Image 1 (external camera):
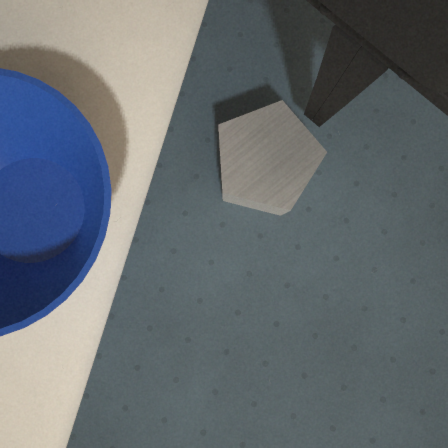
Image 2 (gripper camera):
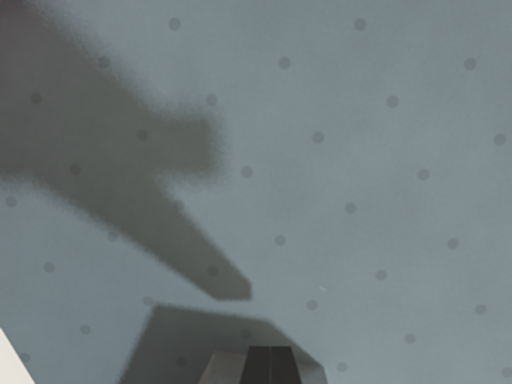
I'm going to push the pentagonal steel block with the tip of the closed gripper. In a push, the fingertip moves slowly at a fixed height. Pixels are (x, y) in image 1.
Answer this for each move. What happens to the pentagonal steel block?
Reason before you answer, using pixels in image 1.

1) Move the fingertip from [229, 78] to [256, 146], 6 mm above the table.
Center of mass: [264, 162]
Looking along the push, its line passes 1 mm left of the center of mass.
That leaves almost no lever to turn it.
Answer: It slides along with almost no turn.
